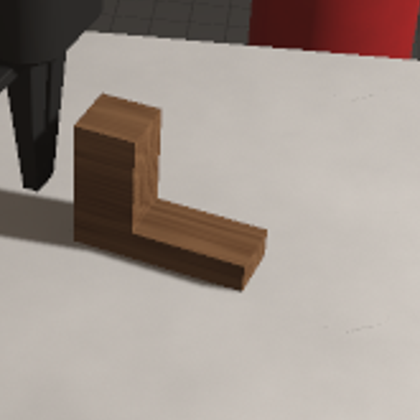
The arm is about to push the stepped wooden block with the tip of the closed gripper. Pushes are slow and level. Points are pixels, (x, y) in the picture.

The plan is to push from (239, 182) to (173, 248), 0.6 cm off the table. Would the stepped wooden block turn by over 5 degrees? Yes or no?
Yes
